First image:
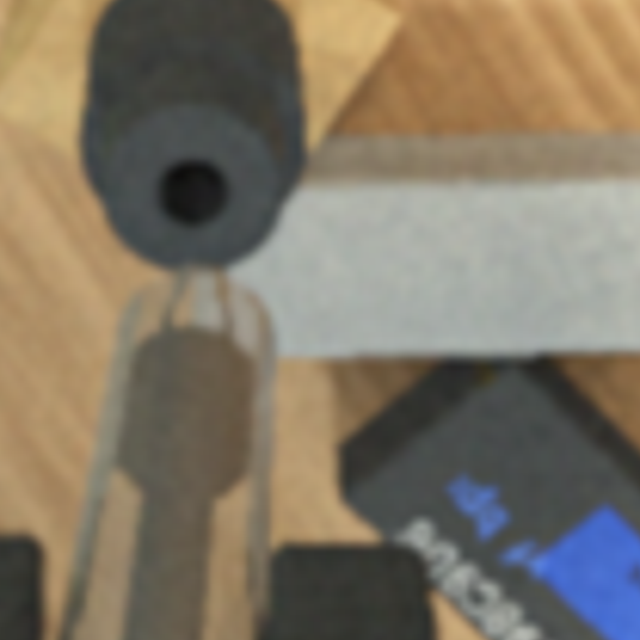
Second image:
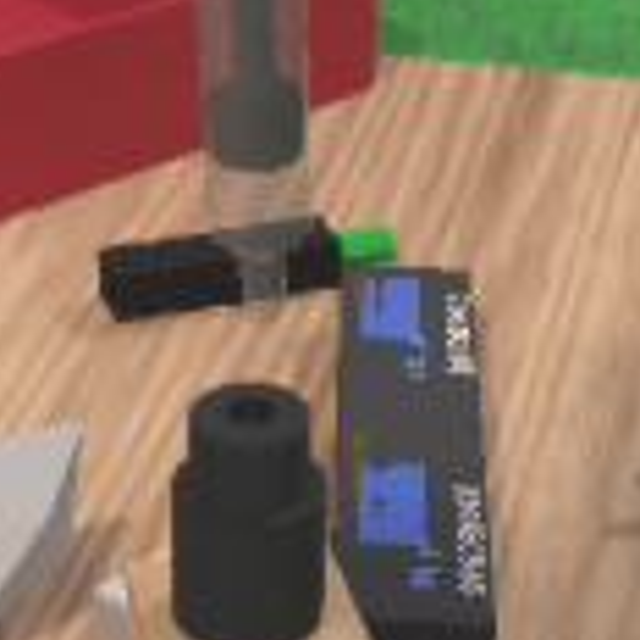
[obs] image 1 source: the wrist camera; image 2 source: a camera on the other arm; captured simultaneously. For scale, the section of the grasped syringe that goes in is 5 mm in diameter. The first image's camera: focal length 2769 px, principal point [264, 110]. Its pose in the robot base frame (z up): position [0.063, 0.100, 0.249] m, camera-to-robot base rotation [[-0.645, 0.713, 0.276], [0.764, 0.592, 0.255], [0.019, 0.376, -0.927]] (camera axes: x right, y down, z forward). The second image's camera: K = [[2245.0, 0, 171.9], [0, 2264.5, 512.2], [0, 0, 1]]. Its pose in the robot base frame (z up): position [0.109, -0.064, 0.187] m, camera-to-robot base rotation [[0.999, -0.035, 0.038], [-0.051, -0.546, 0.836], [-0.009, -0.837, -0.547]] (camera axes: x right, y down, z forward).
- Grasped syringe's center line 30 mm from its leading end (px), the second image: [254, 68]
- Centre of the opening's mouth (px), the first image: [192, 192]
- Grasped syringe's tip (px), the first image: [201, 286]

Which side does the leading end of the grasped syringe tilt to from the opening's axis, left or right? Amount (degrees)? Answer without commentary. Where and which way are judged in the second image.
Right, 3 degrees

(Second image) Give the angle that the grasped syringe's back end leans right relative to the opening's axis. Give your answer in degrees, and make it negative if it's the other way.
-3
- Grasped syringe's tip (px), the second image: [263, 315]

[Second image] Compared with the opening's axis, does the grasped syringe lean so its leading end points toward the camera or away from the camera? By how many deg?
Away, 6 degrees

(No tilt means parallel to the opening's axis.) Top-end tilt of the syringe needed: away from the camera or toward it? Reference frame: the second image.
The top end needs tilting 6° away from the camera.
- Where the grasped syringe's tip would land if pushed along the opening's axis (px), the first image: [202, 224]
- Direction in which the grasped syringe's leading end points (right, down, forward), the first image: [0.02, -0.28, 0.96]
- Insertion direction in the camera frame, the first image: [-0.02, -0.38, 0.93]
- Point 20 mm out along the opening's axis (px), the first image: [191, 310]
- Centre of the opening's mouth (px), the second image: [250, 411]
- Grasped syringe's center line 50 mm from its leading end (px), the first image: [166, 599]
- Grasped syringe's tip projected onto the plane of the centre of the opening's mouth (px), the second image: [262, 400]

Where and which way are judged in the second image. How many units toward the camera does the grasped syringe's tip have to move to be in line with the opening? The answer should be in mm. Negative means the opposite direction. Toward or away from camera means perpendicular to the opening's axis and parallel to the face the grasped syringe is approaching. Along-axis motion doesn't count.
2.3

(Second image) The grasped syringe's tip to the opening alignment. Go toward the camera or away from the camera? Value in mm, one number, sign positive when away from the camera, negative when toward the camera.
-2.3

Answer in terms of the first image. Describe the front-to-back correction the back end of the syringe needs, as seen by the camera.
Leaning away from the camera

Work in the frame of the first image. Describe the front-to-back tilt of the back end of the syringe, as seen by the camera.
Leaning toward the camera
